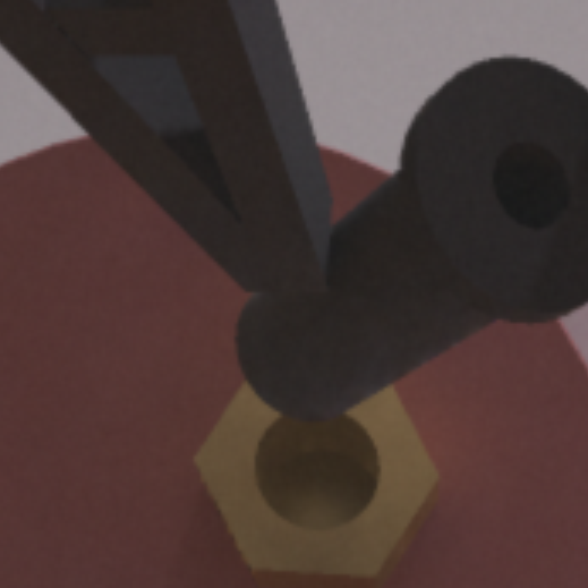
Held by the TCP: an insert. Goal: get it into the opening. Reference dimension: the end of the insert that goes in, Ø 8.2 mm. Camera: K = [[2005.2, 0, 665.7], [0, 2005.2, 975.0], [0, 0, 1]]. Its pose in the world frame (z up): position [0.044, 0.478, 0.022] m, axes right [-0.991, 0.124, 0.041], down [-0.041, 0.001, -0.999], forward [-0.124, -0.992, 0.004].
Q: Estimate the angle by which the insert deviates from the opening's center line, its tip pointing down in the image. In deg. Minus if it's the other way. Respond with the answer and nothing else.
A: -2

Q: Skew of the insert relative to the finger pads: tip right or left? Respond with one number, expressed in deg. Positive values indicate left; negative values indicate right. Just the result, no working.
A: 29

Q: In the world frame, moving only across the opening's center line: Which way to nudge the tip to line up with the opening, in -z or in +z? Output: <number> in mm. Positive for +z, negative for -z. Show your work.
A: Move right ≈ -0.5 mm, along [-1.00, 0.00, 0.04]
Move down in the image ≈ 0.4 mm, along [-0.04, 0.00, -1.00]
z: -0.5 × 0.04 + 0.4 × -1.0 = -0.4 mm
Answer: -0.4

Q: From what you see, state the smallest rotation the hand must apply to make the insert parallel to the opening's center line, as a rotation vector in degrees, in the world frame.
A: [1, 0, -22]

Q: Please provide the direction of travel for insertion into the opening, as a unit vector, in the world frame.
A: [0.00, -1.00, 0.00]

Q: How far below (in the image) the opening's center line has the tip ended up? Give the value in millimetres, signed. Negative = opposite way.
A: -0.4

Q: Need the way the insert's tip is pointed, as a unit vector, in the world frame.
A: [0.38, -0.93, 0.01]

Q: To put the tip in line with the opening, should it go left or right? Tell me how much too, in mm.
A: left, 0.5 mm

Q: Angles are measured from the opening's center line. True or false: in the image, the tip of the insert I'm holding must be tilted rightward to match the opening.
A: True

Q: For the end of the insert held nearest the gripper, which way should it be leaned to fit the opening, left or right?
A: left
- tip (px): (304, 349)
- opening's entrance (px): (317, 467)
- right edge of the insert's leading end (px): (371, 359)
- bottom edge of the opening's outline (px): (317, 529)
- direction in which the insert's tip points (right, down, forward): [-0.49, -0.03, 0.87]
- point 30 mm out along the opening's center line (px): (291, 333)
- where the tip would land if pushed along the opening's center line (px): (324, 462)
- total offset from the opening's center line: 0.6 mm
